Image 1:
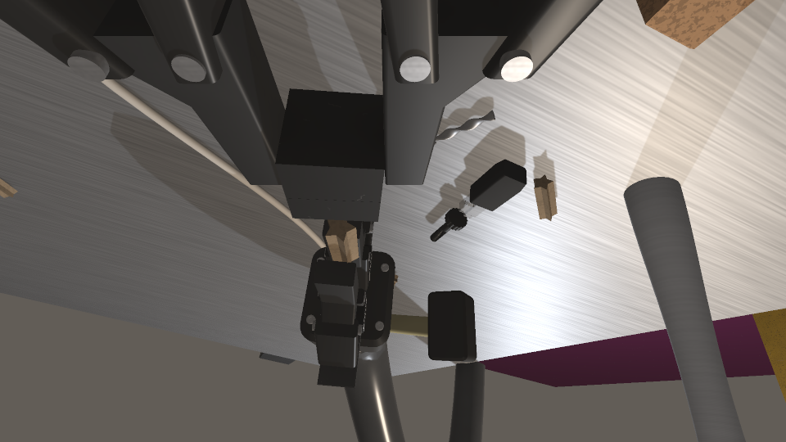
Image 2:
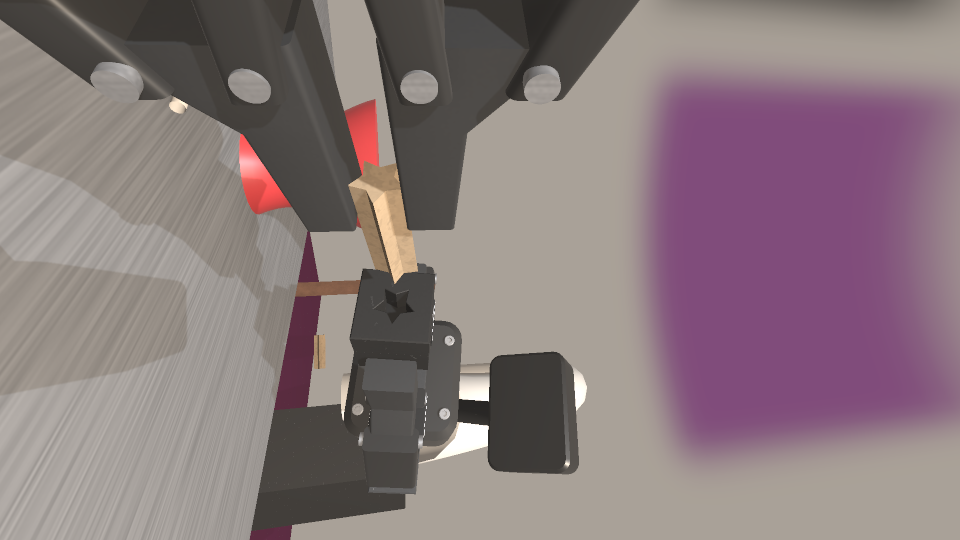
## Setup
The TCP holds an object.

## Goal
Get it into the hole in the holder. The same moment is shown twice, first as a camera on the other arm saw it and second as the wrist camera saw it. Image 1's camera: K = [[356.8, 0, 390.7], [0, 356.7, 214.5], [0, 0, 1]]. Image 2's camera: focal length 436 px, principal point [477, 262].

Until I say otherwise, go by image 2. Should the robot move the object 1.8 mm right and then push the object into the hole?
No. That move goes the wrong way. Tilt the object's tail end 4° right, pivoting on its leading end. Move the object 1.8 mm left. Then push it straight in.
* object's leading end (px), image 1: [339, 227]
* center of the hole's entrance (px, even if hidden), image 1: [338, 186]
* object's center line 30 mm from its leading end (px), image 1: [345, 255]
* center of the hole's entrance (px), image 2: [394, 304]
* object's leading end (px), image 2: [397, 264]
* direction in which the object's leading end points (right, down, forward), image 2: [-0.05, 0.49, 0.87]
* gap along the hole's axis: 22.0 mm
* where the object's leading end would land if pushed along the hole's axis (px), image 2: [400, 303]
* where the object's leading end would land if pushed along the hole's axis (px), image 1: [336, 191]
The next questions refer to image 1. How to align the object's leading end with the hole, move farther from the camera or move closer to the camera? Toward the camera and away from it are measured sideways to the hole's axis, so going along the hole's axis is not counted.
farther
